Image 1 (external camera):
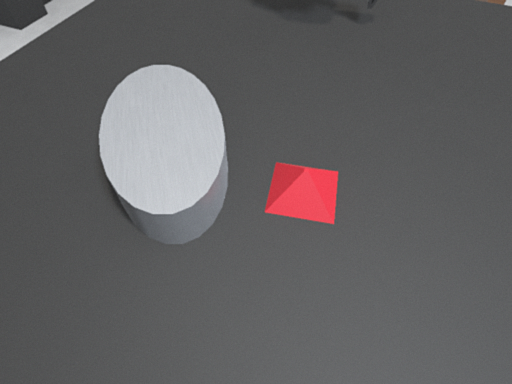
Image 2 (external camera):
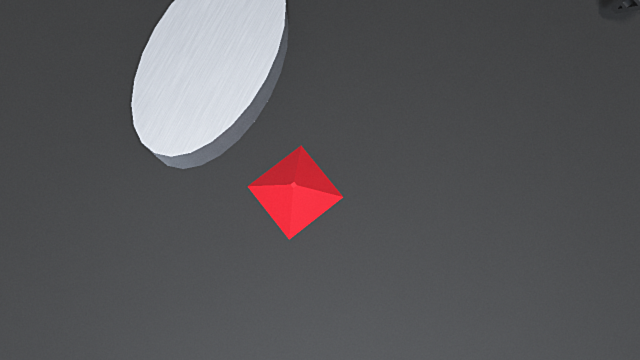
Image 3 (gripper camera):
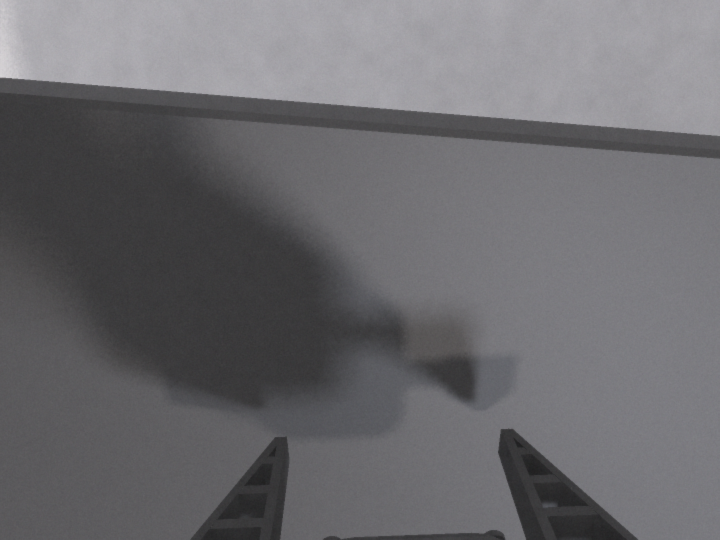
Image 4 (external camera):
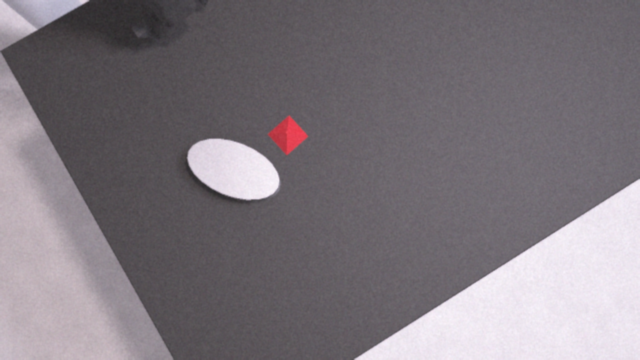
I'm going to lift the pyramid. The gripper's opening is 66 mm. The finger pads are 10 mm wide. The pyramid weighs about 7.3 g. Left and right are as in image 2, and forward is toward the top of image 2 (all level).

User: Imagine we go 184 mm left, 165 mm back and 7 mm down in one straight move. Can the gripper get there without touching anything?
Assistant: Yes.
